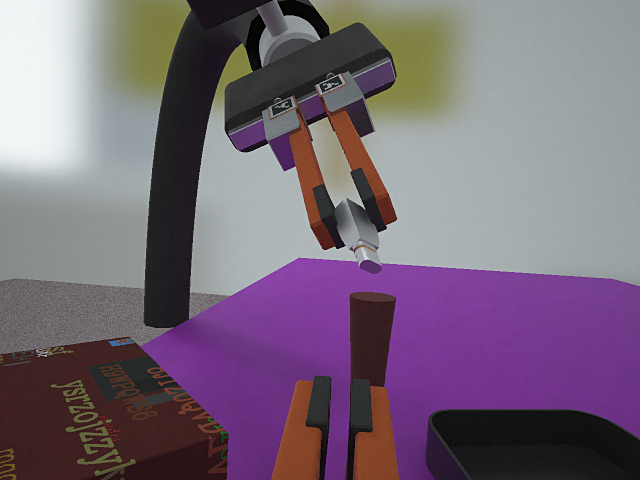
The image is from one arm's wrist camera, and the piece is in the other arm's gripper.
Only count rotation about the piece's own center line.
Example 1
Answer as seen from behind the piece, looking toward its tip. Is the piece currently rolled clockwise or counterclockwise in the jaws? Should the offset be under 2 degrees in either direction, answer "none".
Clockwise
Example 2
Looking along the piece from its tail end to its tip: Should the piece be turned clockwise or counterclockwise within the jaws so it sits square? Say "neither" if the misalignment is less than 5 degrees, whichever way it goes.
Counterclockwise
